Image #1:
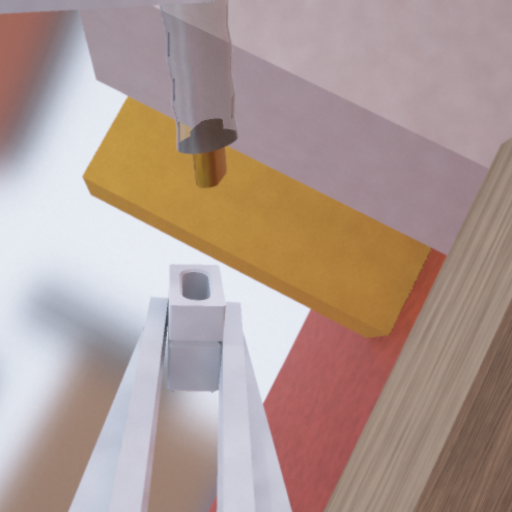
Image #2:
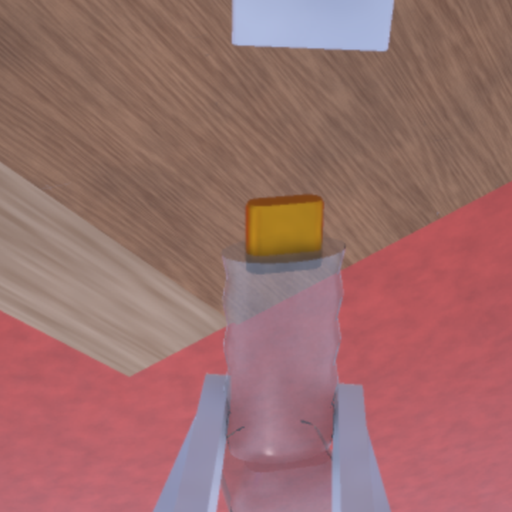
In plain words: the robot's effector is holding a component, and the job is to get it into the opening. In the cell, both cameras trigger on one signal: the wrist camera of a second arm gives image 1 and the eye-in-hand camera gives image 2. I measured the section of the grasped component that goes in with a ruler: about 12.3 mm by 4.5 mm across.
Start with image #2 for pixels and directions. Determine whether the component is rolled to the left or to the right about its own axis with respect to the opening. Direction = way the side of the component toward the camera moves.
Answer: right
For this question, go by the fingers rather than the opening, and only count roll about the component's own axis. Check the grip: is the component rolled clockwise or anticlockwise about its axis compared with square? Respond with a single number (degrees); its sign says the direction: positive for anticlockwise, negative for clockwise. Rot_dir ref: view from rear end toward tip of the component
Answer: -17
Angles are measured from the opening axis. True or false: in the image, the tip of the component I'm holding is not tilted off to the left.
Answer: False
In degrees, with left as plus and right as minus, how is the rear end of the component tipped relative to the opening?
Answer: -2°
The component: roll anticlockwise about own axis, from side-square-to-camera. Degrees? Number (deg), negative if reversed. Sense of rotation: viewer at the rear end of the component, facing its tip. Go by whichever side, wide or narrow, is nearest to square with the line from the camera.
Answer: -16
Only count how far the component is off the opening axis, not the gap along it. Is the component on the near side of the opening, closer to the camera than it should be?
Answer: No
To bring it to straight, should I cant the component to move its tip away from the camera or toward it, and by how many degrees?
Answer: Tip toward the camera, 8°
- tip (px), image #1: (211,179)
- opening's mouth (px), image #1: (195,283)
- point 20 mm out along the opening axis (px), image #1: (200,199)
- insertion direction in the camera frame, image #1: [-0.01, 0.88, 0.47]
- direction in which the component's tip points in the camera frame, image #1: [0.14, 0.90, 0.42]
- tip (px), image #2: (284,200)
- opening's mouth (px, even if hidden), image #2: (309,34)
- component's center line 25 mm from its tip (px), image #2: (282,345)
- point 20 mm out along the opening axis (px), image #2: (299,175)
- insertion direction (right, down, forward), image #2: [0.01, -0.81, -0.59]
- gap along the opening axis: 25.2 mm
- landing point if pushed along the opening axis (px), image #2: (295,29)
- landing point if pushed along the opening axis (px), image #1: (205,288)
